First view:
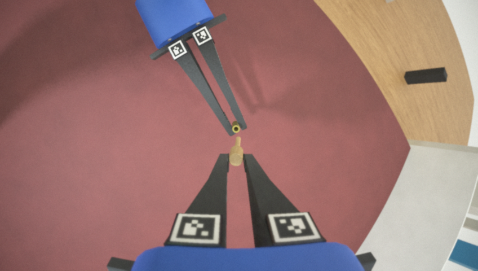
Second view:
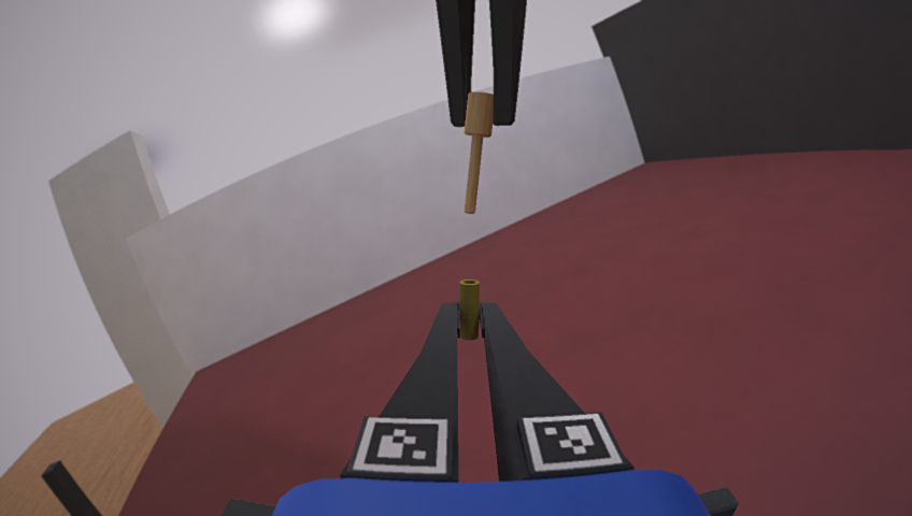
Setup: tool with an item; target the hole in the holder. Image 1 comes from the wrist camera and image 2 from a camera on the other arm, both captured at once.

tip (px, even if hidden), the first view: (238, 138)
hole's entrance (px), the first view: (236, 129)
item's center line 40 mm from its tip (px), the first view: (236, 155)
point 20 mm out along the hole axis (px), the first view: (236, 133)
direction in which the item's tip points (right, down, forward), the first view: [0.04, -0.33, 0.94]
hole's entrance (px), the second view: (469, 282)
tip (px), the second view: (469, 213)
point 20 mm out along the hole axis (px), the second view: (470, 233)
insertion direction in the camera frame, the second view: [0.00, 0.97, 0.23]
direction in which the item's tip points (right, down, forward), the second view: [-0.10, 0.97, 0.21]
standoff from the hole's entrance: 27.6 mm
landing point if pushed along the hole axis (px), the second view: (469, 280)
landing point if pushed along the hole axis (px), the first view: (237, 131)
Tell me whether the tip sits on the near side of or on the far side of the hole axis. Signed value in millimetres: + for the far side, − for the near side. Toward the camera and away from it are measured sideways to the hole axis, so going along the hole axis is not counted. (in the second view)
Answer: 2.9
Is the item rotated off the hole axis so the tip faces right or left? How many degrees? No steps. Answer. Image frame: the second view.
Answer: left, 6°
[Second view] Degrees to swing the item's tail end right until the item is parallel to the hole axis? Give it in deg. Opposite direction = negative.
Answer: -6
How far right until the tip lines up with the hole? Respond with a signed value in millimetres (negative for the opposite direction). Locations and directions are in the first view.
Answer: -1.5
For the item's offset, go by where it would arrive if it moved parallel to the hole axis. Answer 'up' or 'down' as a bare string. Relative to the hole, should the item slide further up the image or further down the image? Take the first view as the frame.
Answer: up
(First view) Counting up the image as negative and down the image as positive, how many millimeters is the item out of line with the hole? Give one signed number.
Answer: +2.5 mm
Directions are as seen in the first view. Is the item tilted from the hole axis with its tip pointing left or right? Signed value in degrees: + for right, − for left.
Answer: 5
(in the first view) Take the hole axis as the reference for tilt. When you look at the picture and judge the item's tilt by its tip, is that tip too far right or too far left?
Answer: The tip is too far right.
